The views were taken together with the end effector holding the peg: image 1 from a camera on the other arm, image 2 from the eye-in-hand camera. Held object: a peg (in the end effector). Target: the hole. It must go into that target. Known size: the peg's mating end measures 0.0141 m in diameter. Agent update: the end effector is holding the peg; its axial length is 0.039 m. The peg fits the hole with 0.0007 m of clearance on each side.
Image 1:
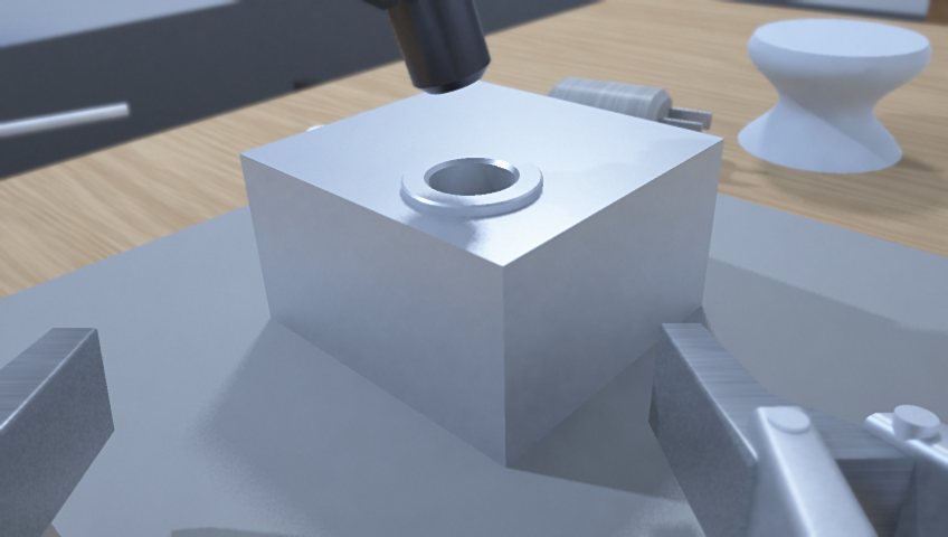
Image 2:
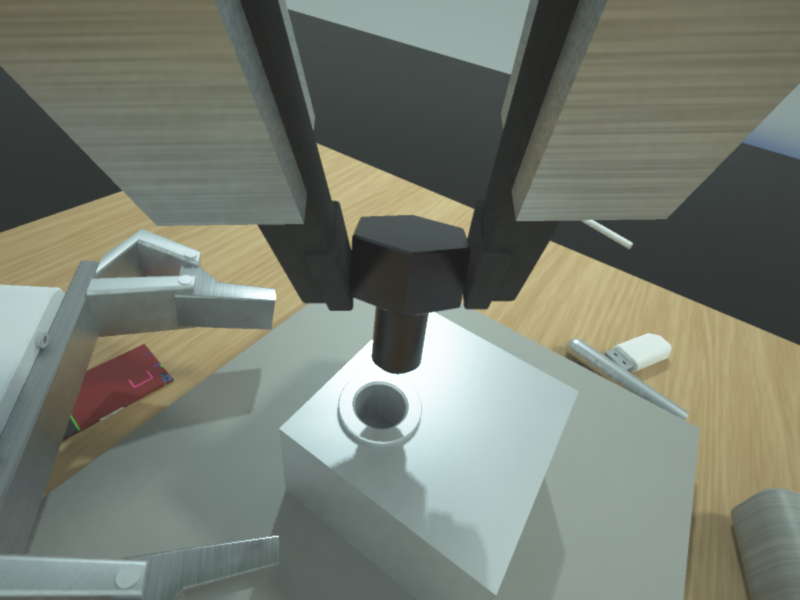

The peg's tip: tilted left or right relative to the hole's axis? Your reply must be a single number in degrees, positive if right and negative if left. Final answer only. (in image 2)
3.4

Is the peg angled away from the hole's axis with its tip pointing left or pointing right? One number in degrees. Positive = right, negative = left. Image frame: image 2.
3.4

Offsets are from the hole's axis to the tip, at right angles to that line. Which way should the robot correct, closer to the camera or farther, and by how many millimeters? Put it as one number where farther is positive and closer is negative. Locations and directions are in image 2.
-3 mm

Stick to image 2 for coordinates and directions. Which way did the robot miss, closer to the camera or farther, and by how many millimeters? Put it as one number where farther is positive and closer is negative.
+3 mm

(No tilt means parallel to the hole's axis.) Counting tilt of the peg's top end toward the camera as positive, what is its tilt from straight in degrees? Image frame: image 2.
-15.1°

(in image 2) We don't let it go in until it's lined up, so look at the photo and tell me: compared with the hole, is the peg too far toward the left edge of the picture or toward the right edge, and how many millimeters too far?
Toward the right edge, 2 mm

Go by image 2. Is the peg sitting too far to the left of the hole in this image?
No
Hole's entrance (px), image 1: (471, 175)
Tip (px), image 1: (455, 82)
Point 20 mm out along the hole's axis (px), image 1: (467, 63)
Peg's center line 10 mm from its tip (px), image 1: (436, 25)
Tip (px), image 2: (395, 363)
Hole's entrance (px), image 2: (380, 404)
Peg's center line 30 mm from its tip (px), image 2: (408, 264)
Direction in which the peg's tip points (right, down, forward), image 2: [-0.11, 0.89, 0.45]
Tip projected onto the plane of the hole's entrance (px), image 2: (388, 396)
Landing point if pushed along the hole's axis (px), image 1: (459, 169)
